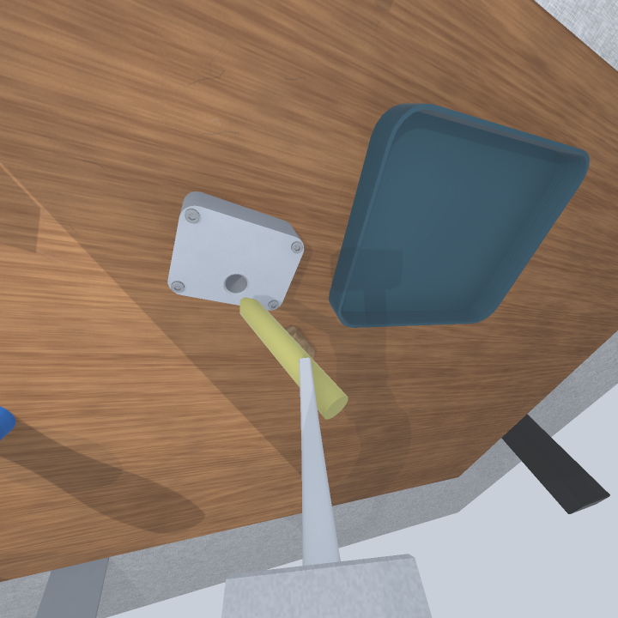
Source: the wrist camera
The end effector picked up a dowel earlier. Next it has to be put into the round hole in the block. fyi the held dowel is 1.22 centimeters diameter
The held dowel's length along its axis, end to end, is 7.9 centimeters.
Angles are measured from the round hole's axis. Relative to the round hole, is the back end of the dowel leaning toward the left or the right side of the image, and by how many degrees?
Toward the right side, 20 degrees
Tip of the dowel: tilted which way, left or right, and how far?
20° to the left
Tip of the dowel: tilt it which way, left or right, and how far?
20° to the right
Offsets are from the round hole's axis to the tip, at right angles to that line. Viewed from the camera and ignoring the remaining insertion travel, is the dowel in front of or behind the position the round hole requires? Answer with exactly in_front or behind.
behind
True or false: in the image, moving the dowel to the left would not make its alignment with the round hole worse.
True
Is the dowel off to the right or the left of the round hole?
It's off to the right.
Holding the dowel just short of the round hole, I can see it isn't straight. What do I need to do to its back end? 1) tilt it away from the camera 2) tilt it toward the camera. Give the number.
2
